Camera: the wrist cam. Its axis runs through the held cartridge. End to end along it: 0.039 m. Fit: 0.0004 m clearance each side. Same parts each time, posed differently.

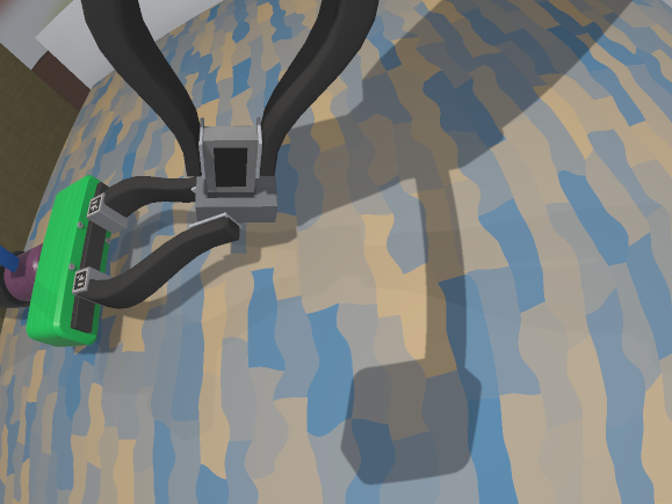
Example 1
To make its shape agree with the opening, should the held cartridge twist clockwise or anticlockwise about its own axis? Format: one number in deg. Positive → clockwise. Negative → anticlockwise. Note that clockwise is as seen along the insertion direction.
0

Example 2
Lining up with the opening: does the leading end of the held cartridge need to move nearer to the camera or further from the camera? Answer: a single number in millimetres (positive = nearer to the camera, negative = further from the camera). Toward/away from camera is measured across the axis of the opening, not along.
0.0

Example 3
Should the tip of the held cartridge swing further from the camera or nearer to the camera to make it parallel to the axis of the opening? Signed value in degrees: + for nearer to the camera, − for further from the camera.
0

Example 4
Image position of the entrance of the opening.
(230, 189)

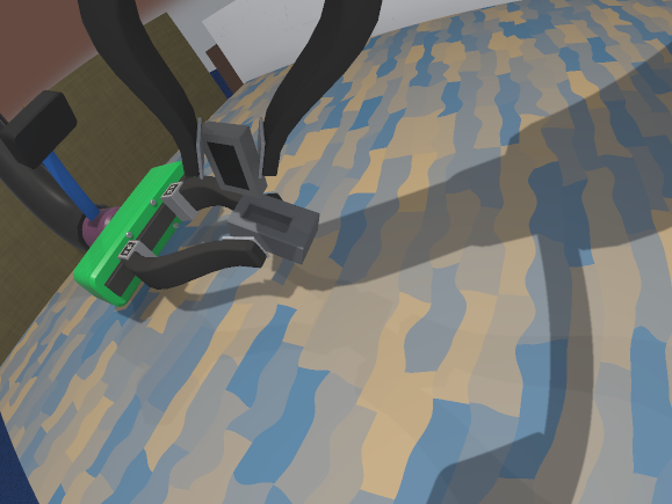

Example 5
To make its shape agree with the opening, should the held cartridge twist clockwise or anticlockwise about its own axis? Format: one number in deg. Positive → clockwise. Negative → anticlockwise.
-2

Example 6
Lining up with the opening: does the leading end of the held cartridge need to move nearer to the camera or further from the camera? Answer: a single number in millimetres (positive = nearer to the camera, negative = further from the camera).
+11.9

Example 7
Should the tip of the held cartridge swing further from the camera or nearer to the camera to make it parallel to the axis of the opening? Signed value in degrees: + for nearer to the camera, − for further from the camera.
-5

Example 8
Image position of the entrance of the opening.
(267, 216)

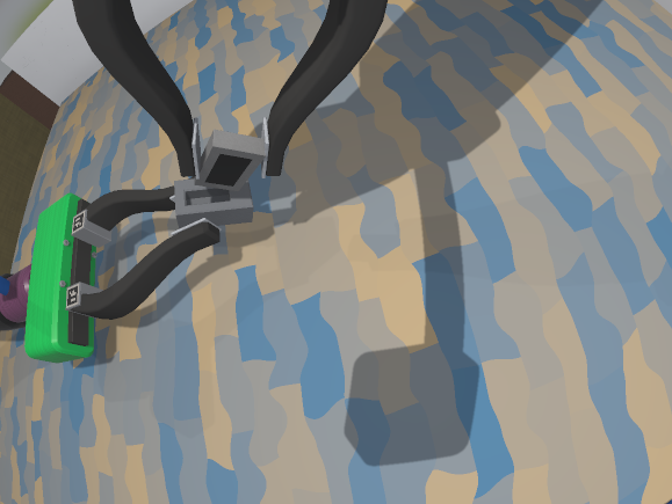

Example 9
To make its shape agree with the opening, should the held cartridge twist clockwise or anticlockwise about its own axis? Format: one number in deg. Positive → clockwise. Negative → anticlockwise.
-7

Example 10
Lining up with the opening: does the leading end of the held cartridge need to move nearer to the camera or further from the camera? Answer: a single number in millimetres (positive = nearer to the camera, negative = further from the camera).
-1.5

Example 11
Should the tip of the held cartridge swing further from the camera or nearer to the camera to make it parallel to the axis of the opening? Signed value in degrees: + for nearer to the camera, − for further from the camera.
+12

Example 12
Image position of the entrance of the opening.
(207, 195)

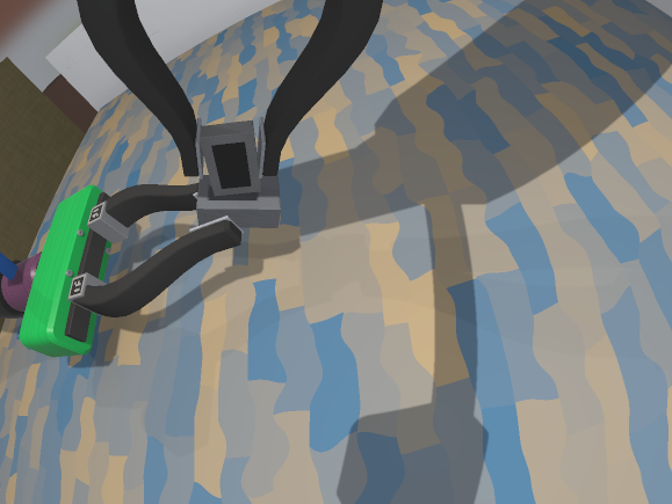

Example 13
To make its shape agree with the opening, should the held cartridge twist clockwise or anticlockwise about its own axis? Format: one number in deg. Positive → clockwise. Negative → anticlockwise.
+1

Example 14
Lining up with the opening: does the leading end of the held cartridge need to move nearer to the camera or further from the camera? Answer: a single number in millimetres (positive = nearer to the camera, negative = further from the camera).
+1.2

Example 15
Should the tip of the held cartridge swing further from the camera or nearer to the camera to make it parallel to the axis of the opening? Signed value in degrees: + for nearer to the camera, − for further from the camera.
-1

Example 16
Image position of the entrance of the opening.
(233, 192)

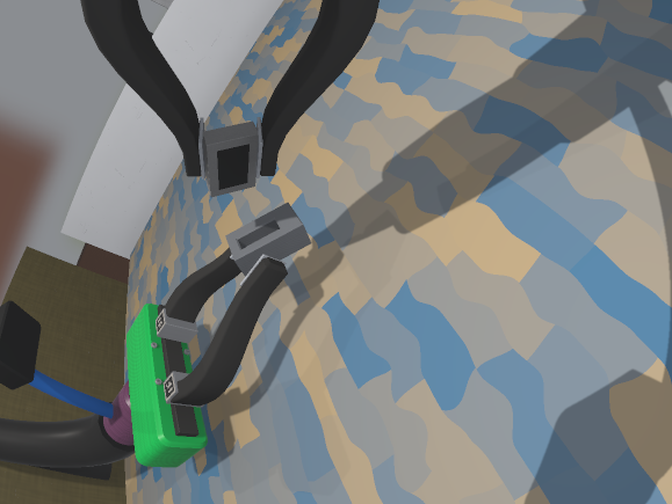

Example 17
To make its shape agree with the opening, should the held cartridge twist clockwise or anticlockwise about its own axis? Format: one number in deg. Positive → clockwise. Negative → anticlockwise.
-2

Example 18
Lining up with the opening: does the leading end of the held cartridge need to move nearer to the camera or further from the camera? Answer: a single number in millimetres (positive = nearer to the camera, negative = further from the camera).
+3.5

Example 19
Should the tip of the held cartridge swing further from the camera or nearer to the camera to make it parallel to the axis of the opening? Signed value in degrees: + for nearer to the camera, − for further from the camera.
+26

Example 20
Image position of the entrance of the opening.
(258, 233)

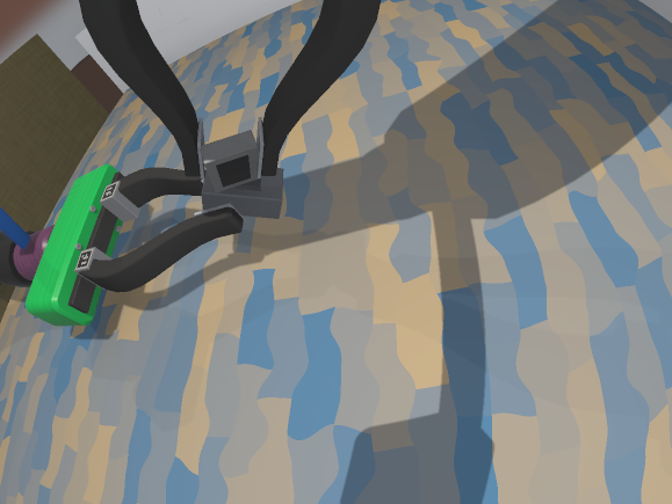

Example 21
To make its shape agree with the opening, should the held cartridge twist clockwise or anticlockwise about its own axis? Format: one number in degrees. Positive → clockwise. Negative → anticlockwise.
+24

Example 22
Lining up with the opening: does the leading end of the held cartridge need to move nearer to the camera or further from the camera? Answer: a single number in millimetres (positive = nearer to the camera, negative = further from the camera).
-2.2

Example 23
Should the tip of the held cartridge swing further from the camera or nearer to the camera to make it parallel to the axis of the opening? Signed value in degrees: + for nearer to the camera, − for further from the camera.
+21

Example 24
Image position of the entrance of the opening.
(238, 181)

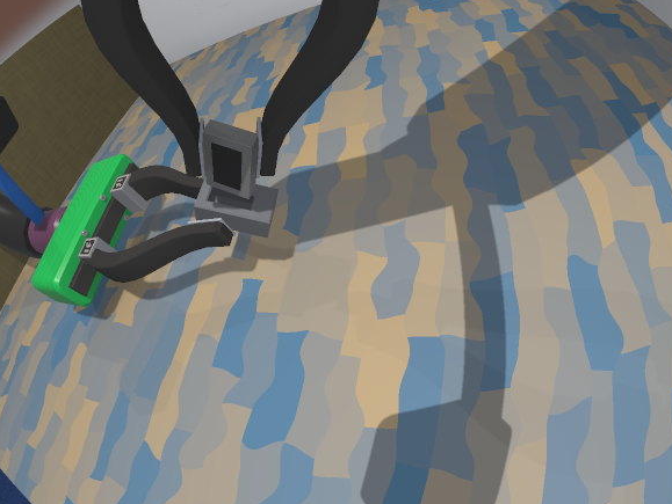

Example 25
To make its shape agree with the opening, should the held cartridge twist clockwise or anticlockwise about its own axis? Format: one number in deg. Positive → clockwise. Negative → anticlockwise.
-9

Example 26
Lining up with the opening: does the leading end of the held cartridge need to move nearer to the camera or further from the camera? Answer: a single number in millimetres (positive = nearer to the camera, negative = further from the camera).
-2.0

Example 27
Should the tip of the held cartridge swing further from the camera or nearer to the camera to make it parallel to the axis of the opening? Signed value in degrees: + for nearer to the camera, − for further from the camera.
0

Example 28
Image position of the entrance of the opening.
(231, 197)

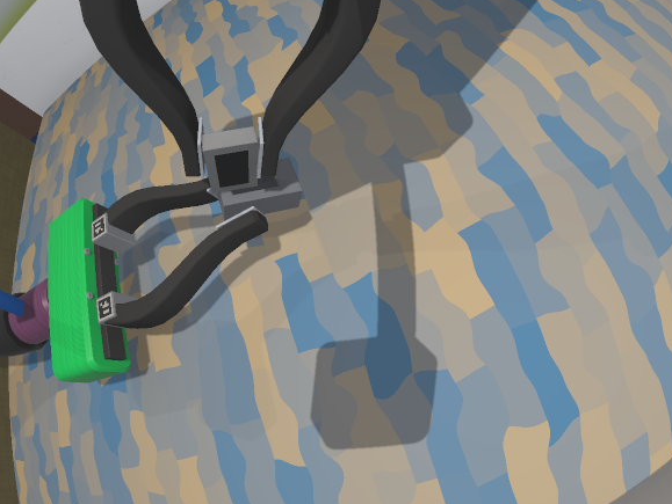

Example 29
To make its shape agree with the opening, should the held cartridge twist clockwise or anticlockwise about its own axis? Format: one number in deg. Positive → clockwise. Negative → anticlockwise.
-4

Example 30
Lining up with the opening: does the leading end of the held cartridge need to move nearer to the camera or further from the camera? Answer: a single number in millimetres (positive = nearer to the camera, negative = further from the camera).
-2.0

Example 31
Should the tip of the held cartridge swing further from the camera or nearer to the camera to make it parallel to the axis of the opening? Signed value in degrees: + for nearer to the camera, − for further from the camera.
+7

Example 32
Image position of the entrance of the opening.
(253, 182)
